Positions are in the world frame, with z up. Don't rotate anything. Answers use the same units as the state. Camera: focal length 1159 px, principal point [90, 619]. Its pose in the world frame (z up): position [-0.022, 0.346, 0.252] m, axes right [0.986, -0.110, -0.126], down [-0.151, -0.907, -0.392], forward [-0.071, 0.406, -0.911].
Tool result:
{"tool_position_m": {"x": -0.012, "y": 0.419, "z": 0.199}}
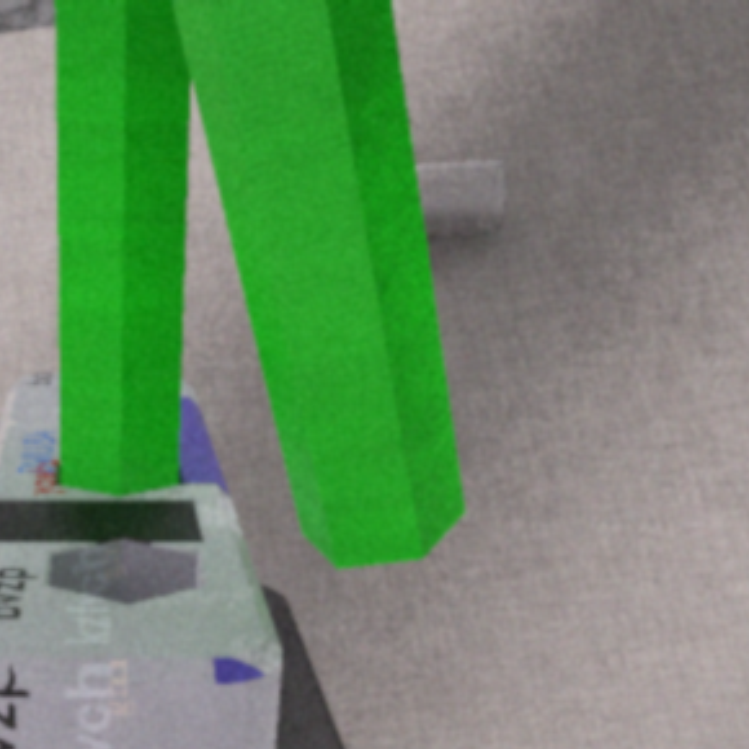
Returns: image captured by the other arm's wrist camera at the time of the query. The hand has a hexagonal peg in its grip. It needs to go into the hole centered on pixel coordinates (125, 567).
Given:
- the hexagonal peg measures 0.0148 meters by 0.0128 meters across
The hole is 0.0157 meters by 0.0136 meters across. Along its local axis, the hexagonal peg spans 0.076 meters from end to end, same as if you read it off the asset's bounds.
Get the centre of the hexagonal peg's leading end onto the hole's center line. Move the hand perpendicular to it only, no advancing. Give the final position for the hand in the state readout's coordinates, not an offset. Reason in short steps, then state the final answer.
Now at {"x": -0.012, "y": 0.419, "z": 0.199}
Move by {"x": -0.023, "y": -0.001, "z": 0.006}
x: -0.012 - 0.023 = -0.035
y: 0.419 - 0.001 = 0.418
z: 0.199 + 0.006 = 0.205
Final answer: {"x": -0.035, "y": 0.418, "z": 0.205}
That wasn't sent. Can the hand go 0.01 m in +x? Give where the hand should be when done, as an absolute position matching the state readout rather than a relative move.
{"x": -0.002, "y": 0.419, "z": 0.199}
